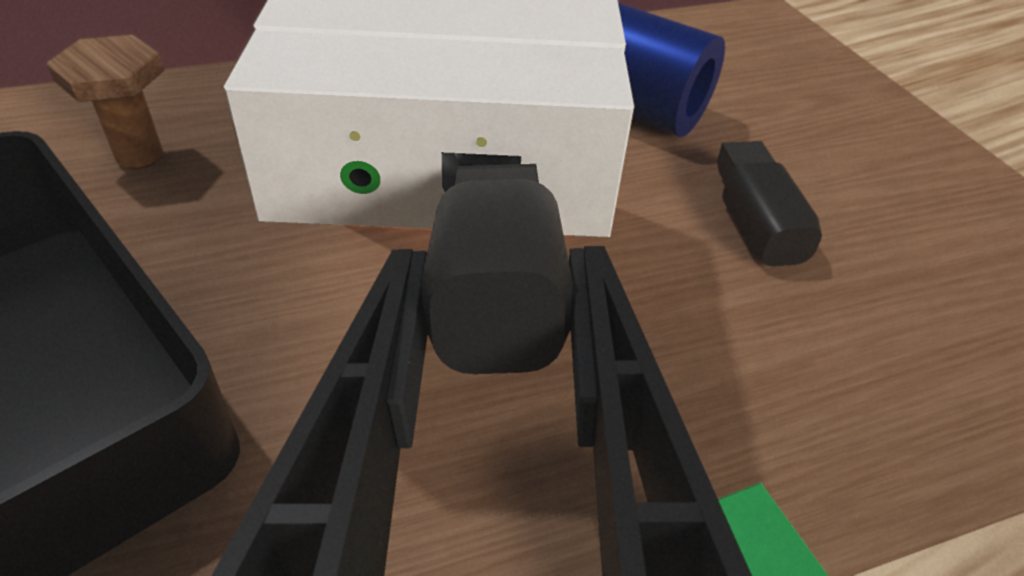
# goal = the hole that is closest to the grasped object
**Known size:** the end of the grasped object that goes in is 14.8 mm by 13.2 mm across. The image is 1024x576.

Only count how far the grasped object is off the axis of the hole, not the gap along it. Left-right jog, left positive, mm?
4 mm
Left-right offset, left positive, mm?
-4 mm
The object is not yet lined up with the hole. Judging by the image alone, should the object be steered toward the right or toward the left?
Toward the left
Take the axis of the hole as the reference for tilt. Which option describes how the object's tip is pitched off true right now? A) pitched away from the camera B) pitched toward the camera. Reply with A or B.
A
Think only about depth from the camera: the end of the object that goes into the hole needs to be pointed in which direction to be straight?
Toward the camera
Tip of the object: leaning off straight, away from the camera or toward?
Away
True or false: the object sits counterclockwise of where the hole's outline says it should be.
True.
